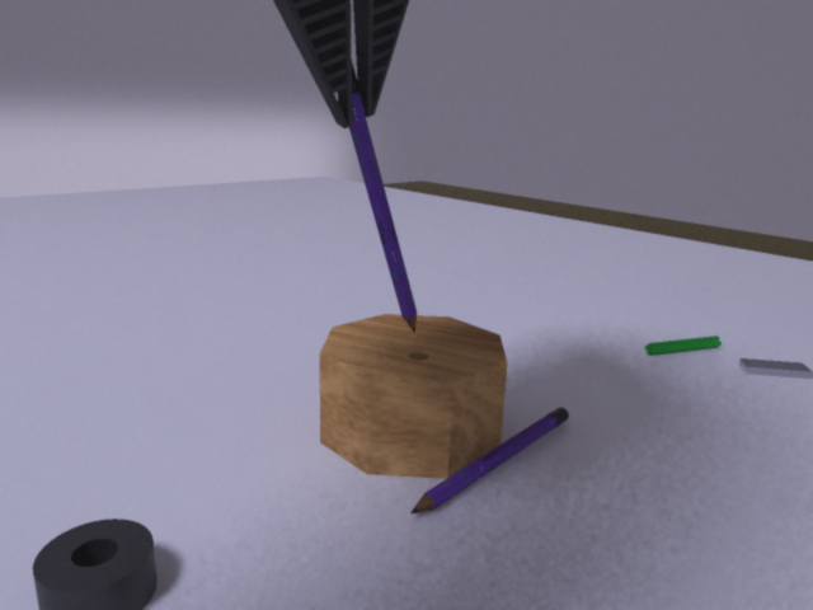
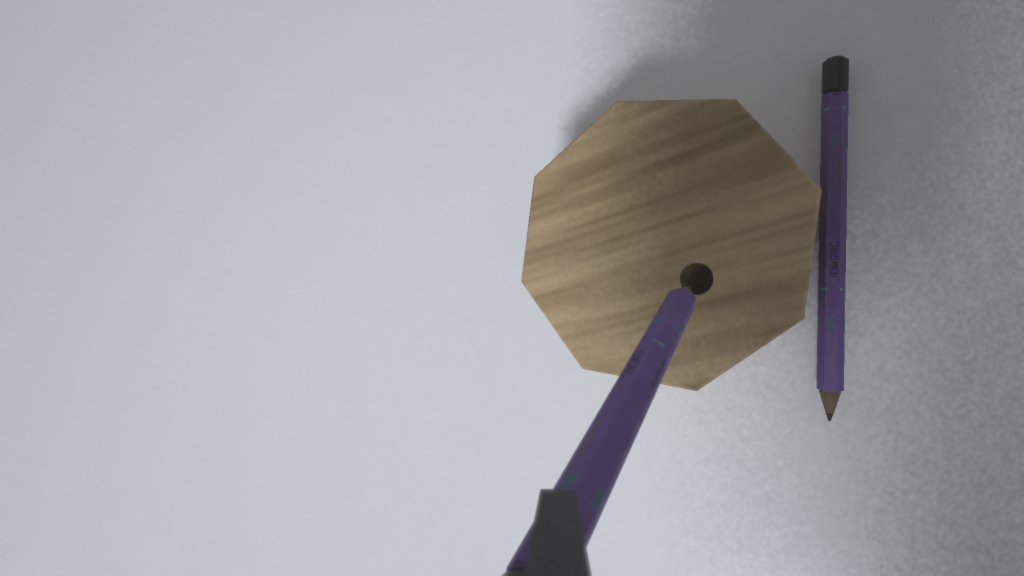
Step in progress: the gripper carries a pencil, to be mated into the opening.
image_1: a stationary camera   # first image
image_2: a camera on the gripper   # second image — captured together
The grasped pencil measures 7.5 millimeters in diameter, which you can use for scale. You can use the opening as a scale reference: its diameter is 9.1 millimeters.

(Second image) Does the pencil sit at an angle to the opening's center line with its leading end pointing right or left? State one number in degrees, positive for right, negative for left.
2

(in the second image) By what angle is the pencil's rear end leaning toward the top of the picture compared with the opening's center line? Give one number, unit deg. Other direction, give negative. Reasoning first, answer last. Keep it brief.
Leading end at (687, 287)
50 mm back along its center line: (642, 376)
If it were straight, that would be at (644, 280)
The difference has a component of 96.6 px toward the bottom of the picture
At about 5.33 px/mm, that's 96.6 / 5.33 = 18.1 mm
Its rear end leans asin(18.1 / 50) = 21° that way, so its leading end points toward the top of the picture
Answer: -21

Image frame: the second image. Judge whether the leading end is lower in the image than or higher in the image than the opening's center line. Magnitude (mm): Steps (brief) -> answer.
Leading end at (687, 287), opening at (696, 278)
Gap along the axis ≈ 11.7 mm
Pushed straight in, it lands at (694, 288)
Its miss has a component of 9.8 px toward the bottom of the picture
Scale that way ≈ 3.57 px/mm
Offset = 9.8 / 3.57 = 2.7 mm
Answer: 2.7 mm lower

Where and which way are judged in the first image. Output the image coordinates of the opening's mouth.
(418, 355)

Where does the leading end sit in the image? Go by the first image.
(414, 331)

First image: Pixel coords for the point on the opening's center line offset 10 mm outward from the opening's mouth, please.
(419, 334)

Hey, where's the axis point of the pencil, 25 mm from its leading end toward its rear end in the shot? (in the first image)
(401, 282)

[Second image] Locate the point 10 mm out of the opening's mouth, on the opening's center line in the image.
(690, 277)

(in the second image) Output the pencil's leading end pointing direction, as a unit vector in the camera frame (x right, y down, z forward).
[0.44, -0.33, 0.84]

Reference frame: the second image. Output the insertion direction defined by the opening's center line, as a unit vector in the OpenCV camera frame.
[0.44, 0.03, 0.90]

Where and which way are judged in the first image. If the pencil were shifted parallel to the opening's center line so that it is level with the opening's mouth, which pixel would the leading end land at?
(413, 357)

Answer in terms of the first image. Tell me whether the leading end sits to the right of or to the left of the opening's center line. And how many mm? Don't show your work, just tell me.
2.1 mm left

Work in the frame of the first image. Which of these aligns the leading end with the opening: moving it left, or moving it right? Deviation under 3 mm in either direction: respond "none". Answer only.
none
